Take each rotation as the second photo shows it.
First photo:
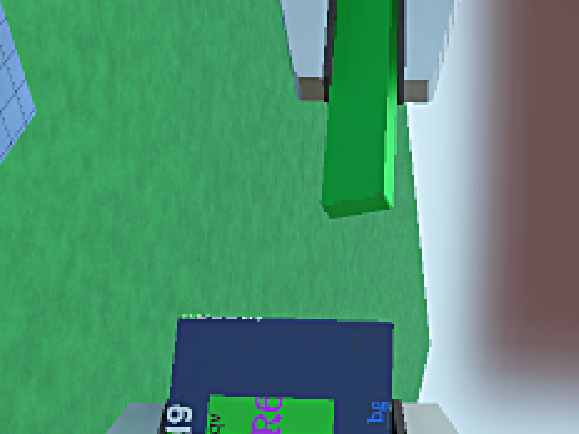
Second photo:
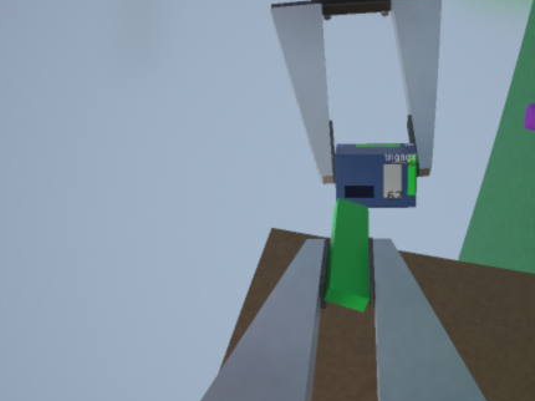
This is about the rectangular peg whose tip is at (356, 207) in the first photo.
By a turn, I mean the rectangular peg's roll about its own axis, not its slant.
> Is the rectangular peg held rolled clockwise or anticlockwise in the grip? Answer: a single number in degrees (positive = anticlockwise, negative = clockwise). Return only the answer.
-20

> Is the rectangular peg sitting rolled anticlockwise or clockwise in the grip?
Clockwise
